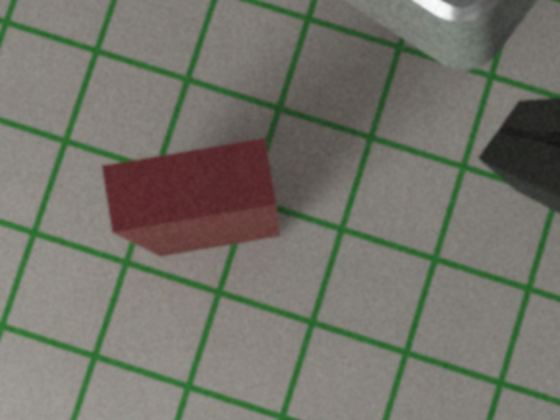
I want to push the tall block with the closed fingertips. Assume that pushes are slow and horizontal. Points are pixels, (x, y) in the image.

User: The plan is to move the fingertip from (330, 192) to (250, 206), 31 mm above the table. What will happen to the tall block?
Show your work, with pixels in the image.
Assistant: In the image, it goes mostly left.
The center of mass is at (204, 206). Projected to the push's height, it's at (210, 214).
The push's line passes through the center of mass.
Pushing left, through the center of mass, slides it with almost no turn.
Answer: It slides along with almost no turn.
